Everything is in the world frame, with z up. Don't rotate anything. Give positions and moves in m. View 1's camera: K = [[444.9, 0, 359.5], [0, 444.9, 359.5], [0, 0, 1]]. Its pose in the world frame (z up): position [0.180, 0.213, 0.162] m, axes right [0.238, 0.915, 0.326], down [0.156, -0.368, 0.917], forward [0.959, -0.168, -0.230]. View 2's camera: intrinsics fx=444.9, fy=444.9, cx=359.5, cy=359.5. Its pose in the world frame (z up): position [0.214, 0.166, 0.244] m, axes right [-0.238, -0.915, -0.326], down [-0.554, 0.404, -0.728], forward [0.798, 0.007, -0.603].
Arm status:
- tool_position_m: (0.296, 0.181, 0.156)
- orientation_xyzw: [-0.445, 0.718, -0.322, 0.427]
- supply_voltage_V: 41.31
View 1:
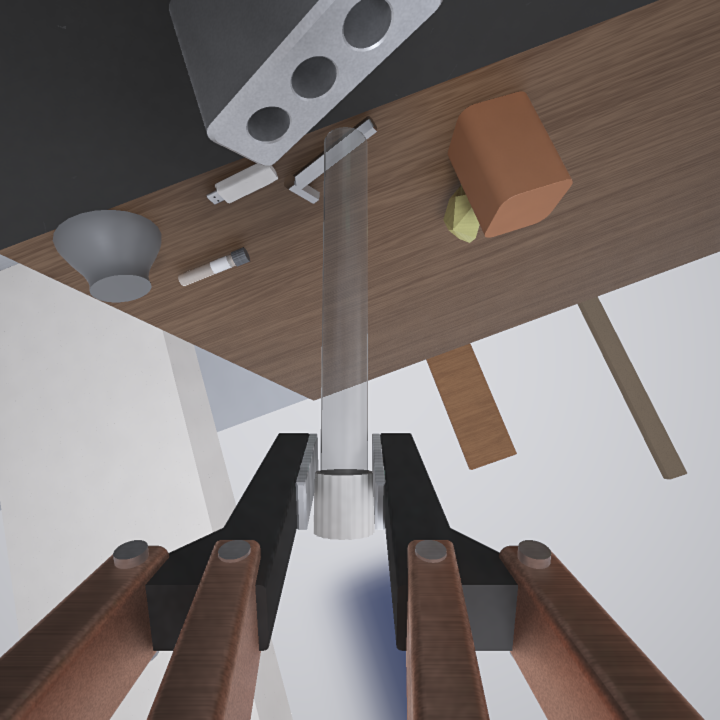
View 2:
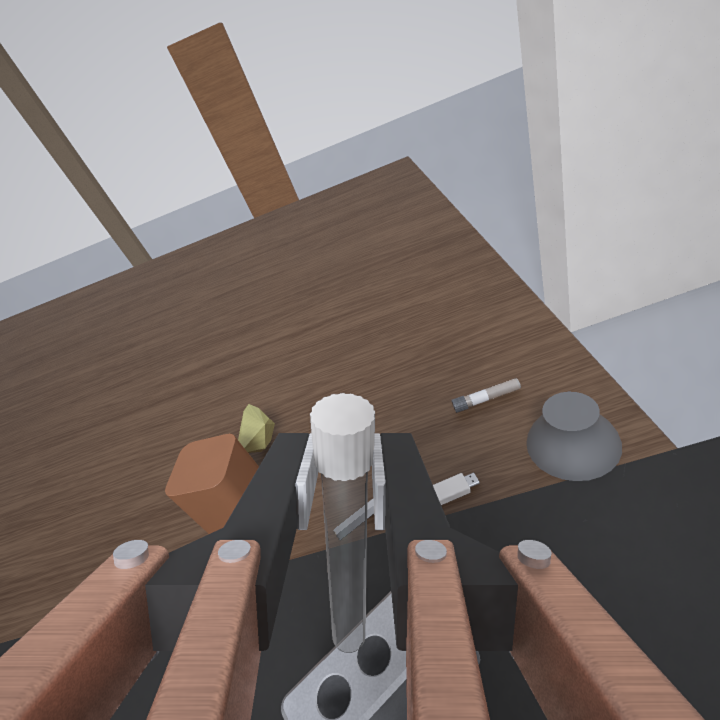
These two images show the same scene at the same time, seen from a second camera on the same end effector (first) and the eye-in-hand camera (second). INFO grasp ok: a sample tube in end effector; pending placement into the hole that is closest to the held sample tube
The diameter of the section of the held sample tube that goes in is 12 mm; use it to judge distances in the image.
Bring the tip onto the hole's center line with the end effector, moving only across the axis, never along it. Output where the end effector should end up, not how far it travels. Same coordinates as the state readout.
(0.296, 0.179, 0.156)
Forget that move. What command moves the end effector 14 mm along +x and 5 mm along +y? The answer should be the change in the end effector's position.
(0.014, 0.005, 0.000)
